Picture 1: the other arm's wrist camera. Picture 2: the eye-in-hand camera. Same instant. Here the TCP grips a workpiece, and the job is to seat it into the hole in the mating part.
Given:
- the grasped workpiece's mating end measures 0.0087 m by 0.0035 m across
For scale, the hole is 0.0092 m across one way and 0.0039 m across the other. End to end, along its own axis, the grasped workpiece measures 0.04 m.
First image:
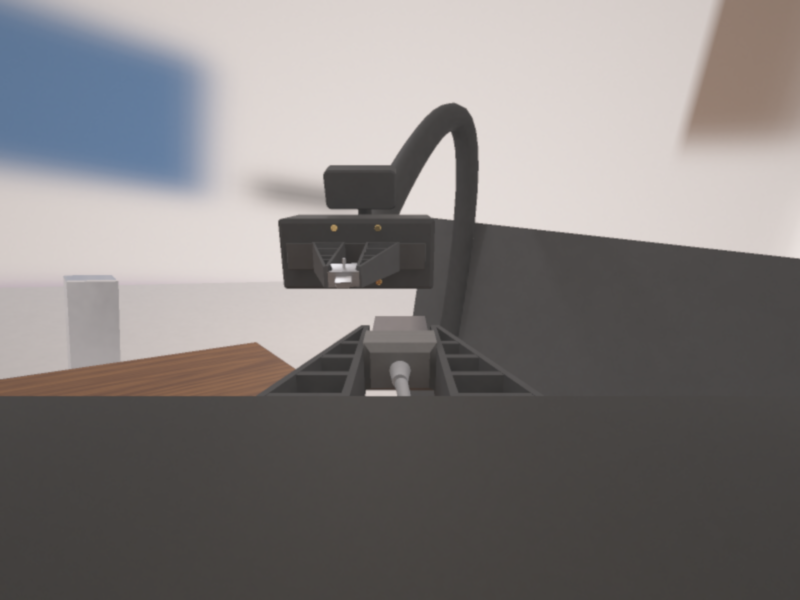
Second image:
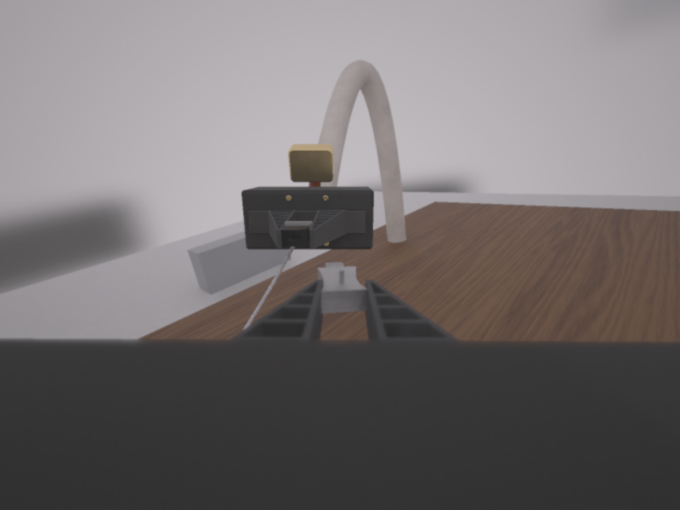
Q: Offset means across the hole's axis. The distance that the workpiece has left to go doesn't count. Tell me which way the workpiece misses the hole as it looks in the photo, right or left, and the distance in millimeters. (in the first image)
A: Left, 28.0 millimeters
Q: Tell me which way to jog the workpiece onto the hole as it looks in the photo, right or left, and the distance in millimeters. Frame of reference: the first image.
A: Right, 28.0 millimeters
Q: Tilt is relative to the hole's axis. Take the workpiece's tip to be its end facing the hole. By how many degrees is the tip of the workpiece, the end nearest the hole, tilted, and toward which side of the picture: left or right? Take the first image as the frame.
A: 7° to the right
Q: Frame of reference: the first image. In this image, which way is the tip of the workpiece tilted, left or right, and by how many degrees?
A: Right, 7 degrees
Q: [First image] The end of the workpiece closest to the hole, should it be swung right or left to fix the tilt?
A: It should be swung left.
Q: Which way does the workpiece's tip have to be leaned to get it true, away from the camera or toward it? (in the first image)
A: Away
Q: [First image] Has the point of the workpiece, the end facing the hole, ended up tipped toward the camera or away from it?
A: Toward the camera
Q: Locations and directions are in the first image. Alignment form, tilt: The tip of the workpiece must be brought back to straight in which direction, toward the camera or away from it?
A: The tip must be brought back 3° away from the camera.
